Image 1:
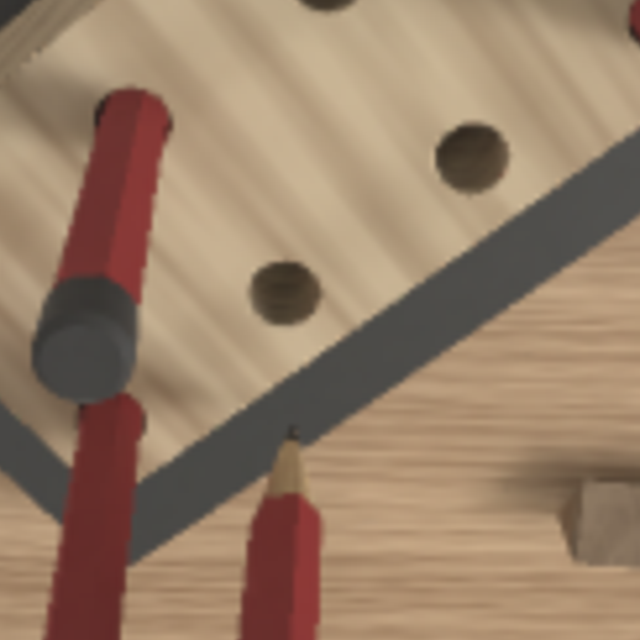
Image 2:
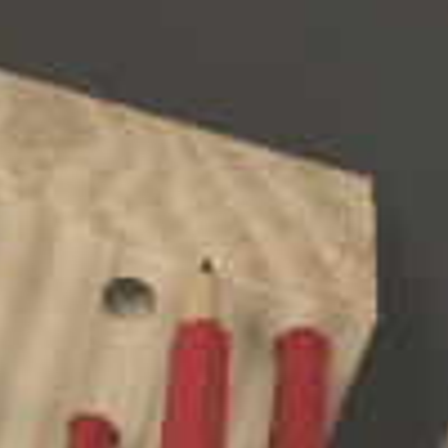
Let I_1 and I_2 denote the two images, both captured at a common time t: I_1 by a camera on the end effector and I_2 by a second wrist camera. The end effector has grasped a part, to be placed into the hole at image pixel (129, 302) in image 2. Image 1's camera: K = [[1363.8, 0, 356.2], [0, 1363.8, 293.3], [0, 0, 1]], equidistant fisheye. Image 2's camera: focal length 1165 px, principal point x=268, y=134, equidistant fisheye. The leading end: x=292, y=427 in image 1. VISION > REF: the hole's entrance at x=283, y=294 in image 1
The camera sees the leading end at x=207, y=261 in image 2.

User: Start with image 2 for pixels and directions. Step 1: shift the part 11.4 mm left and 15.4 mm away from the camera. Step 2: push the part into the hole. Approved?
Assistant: No. Swing the part's tail end 4.2° left and 2.1° towards the camera, pivoting on its leading end. Then make that move, and guide it straight in.
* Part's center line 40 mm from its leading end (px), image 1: x=279, y=607
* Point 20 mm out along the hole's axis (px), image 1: x=288, y=363
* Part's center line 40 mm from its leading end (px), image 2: x=194, y=415
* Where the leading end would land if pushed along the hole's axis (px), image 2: x=210, y=247
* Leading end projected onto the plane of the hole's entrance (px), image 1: x=291, y=410
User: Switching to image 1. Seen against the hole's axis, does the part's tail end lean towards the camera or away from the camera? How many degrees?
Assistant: Away, 0.8°
